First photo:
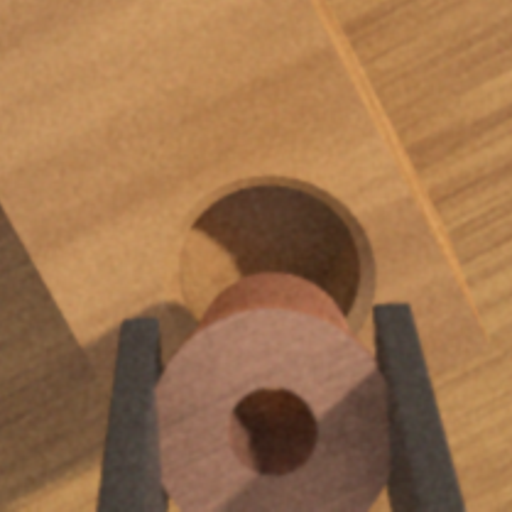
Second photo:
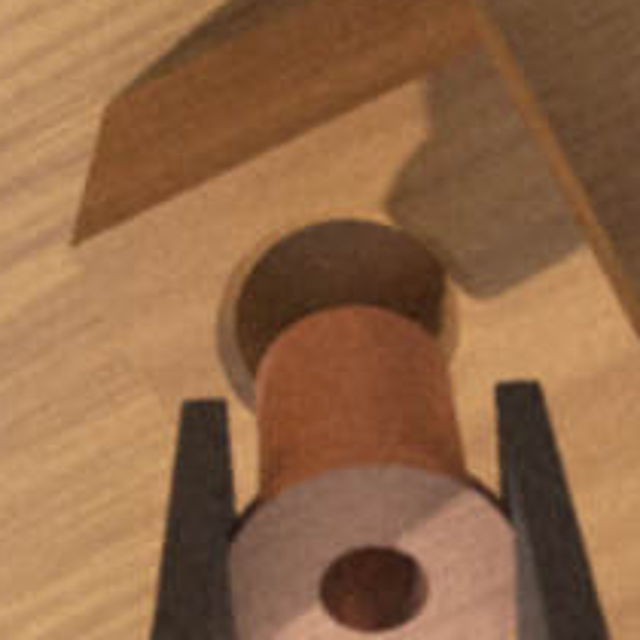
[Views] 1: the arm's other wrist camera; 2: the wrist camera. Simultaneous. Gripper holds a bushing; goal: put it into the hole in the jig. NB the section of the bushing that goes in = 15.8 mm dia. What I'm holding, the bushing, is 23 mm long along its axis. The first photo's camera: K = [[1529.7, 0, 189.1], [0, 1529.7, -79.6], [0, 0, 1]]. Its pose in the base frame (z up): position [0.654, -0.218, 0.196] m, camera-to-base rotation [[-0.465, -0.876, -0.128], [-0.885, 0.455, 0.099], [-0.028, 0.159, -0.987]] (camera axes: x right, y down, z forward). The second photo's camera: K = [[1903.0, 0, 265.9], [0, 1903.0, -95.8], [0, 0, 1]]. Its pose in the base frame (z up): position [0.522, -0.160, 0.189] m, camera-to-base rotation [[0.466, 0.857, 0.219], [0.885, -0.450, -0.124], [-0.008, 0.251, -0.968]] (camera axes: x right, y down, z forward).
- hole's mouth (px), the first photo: [269, 277]
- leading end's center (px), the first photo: [273, 350]
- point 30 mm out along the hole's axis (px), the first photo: [277, 407]
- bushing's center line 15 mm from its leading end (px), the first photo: [272, 400]
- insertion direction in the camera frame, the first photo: [0.03, -0.16, 0.99]
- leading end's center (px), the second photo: [353, 389]
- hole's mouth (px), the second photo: [348, 332]
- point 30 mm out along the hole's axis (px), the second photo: [362, 525]
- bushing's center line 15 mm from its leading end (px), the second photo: [366, 514]
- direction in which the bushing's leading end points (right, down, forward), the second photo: [-0.02, -0.38, 0.93]
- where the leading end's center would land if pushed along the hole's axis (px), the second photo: [347, 310]
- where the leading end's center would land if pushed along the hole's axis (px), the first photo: [269, 295]
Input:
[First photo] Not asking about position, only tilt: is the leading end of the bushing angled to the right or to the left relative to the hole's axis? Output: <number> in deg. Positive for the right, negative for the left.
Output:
+1
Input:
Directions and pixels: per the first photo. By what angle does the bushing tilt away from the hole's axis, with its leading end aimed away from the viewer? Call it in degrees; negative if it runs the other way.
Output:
+8
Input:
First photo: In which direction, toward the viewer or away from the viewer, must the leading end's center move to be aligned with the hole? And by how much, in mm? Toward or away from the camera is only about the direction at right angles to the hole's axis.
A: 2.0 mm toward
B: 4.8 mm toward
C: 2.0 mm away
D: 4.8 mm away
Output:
A
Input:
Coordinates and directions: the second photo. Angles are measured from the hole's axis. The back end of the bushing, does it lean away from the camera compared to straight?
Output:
Yes
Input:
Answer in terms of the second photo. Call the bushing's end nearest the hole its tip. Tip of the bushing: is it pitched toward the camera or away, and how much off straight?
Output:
Toward, 8°
